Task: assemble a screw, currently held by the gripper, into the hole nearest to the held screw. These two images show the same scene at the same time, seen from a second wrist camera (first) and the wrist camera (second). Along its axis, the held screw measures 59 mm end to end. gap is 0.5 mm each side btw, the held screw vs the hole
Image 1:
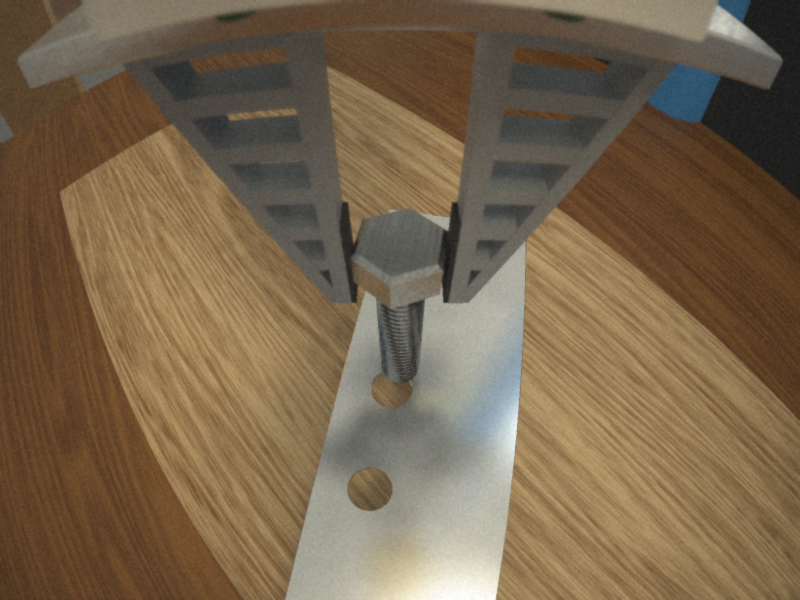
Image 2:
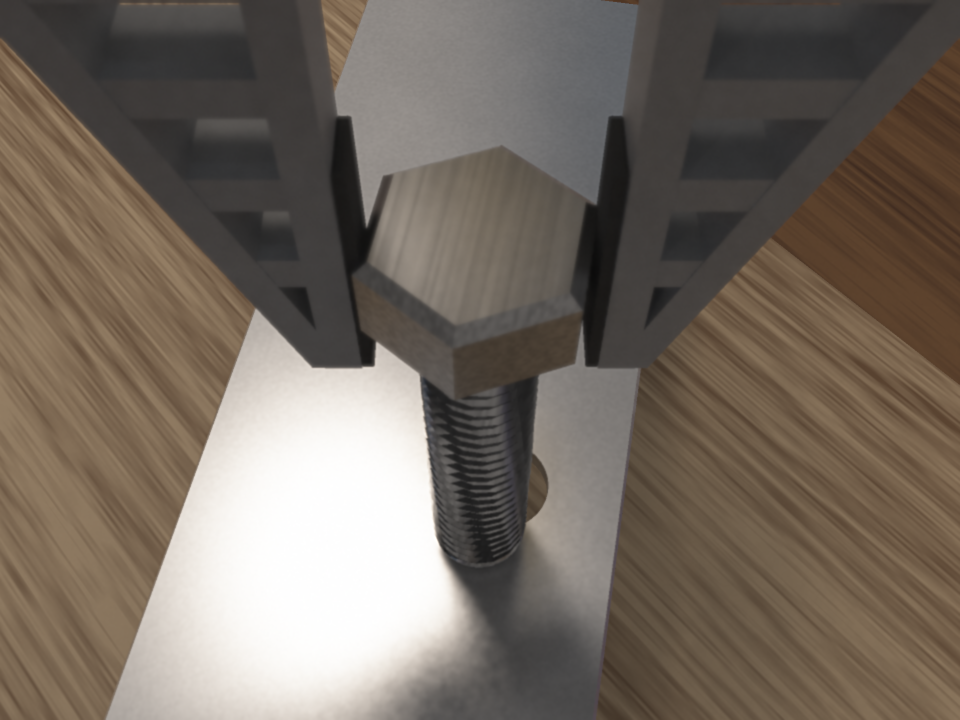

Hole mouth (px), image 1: [391, 388]
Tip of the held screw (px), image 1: [400, 367]
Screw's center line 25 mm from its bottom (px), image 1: [400, 326]
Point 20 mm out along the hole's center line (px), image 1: [390, 360]
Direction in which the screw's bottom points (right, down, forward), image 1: [0.00, 0.56, 0.83]
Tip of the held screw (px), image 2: [479, 525]
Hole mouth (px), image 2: [499, 484]
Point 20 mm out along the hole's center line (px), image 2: [502, 409]
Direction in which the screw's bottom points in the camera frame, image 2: [0.00, 0.53, 0.85]
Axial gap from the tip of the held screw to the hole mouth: 1.5 mm
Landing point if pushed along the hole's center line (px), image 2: [479, 530]
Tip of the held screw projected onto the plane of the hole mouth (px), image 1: [400, 369]
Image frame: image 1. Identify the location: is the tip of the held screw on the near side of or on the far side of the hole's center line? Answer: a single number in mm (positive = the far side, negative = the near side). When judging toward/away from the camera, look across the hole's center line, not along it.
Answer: 6.6
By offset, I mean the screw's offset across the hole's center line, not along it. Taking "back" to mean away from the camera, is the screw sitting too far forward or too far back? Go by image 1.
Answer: too far back
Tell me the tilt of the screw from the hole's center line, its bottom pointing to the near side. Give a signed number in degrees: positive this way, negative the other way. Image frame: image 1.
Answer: 0
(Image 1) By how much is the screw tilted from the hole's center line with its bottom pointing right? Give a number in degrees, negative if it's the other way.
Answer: 0
